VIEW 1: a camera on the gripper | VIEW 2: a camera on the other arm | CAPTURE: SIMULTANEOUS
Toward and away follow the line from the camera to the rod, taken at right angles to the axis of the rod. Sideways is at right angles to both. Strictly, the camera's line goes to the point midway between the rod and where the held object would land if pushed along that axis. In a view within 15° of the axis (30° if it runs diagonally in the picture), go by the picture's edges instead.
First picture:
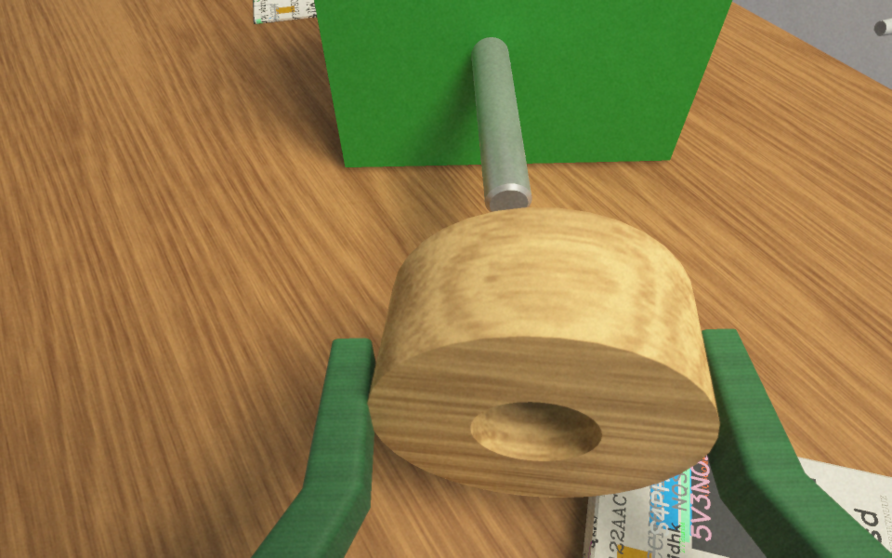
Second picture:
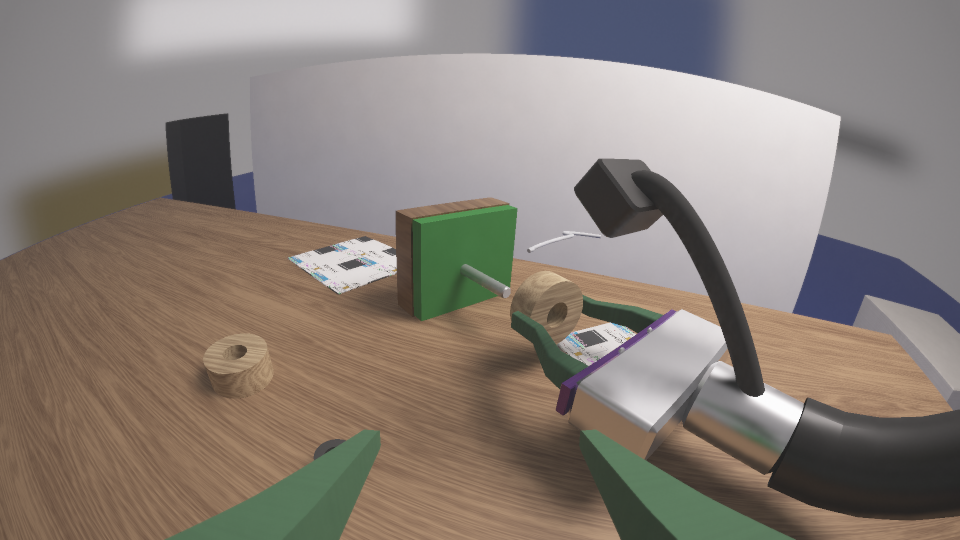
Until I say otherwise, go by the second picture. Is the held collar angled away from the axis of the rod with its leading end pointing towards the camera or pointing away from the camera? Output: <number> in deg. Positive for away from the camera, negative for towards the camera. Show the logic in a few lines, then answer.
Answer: If it were straight, the held collar would be seen about 55° from end-on
It's seen about 47° from end-on
Its tail end leans 55 - 47 = 8° towards the camera, so its leading end points away from the camera
So: +8
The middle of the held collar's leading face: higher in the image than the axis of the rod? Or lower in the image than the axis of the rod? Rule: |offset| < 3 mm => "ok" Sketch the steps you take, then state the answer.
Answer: Leading end at (537, 302), rod at (506, 293)
Gap along the axis ≈ 30.1 mm
Pushed straight on, it lands at (508, 287)
Its miss has a component of 6.3 px up in the image
Scale that way ≈ 1.31 px/mm
Offset = 6.3 / 1.31 = 4.8 mm
So: Higher
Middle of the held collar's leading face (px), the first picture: (537, 314)
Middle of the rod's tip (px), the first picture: (508, 204)
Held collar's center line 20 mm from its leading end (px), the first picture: (535, 424)
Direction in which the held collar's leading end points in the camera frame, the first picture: [0.11, -0.76, 0.64]
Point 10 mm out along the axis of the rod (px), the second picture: (515, 298)
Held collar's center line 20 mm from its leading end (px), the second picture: (556, 314)
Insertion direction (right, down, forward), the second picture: [-0.63, -0.34, 0.70]
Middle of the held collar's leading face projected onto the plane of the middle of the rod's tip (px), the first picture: (518, 187)
